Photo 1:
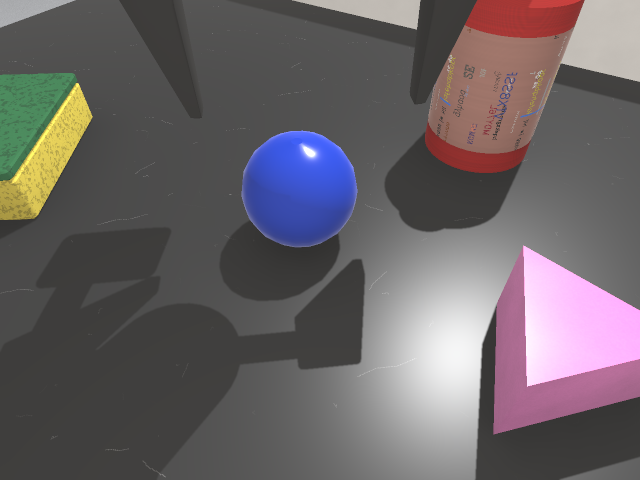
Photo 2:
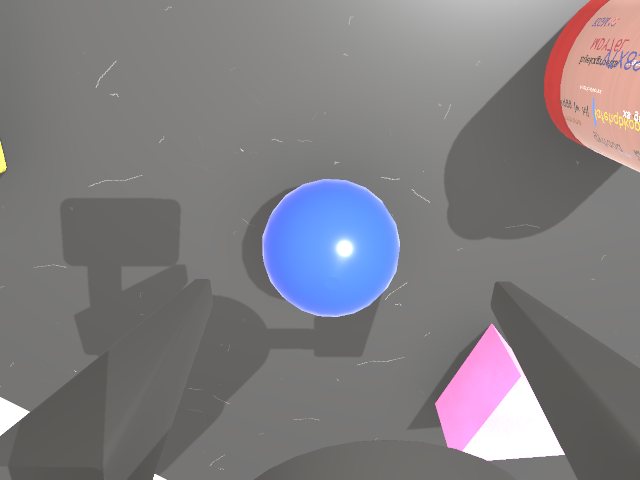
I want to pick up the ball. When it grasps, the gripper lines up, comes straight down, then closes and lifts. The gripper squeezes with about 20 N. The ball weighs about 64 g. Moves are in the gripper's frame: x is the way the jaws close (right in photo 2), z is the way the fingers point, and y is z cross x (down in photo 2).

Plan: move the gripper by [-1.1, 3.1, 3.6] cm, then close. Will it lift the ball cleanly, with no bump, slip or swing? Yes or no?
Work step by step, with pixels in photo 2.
Open fingertips: [212, 306] and [427, 308]
Their height above the table: 3.8 cm
Way in: clear.
The fingers overlap it by 1.3 cm from their tips.
They meet a corner or a slope.
That's too steep for friction to hold.
Answer: No
